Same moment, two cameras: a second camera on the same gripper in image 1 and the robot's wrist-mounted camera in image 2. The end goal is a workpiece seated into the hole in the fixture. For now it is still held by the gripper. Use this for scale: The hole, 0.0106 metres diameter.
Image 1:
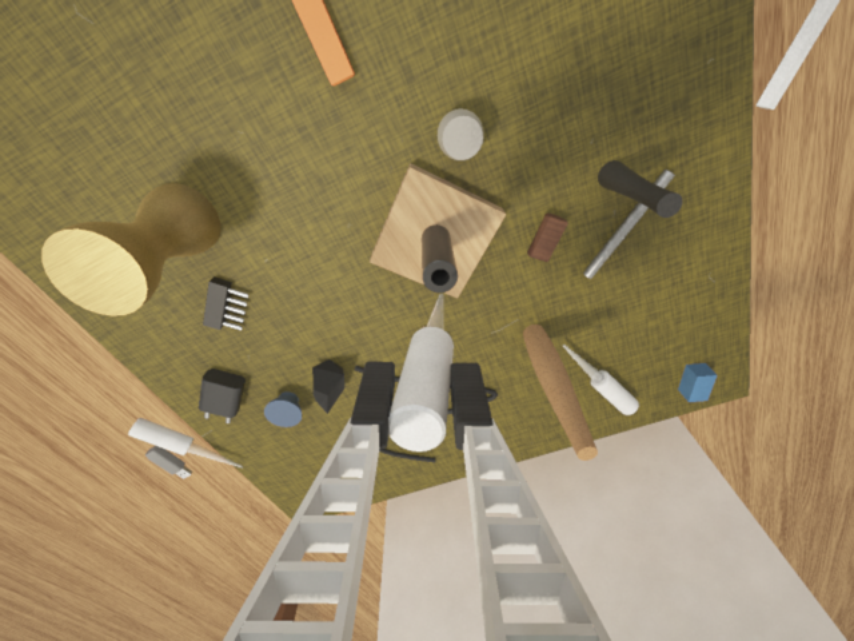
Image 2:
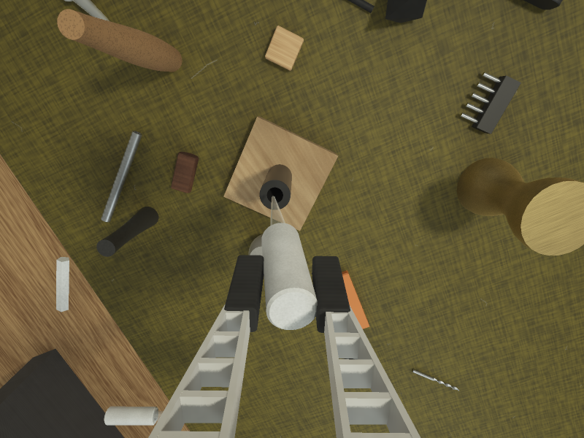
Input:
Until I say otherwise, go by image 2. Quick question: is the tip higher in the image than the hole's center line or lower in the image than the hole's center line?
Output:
Higher
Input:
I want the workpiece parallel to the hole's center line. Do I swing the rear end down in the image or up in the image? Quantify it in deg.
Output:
6 degrees up
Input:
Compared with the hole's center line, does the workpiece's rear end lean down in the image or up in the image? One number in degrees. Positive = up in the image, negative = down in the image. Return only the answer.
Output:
-6
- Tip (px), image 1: (441, 295)
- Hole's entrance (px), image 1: (440, 277)
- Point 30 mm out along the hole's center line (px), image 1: (443, 304)
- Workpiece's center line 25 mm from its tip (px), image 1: (437, 315)
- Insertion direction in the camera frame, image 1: [-0.02, -0.53, 0.85]
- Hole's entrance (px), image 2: (275, 195)
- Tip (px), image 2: (273, 197)
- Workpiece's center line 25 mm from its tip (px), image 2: (276, 214)
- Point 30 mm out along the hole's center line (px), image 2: (271, 208)
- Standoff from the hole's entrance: 16.0 mm
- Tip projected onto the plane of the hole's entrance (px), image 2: (274, 191)
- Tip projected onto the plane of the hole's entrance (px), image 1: (440, 281)
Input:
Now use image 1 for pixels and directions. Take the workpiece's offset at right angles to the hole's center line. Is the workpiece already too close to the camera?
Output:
No
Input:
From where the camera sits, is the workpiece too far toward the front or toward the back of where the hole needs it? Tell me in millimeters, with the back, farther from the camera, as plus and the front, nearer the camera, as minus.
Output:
+2.6 mm
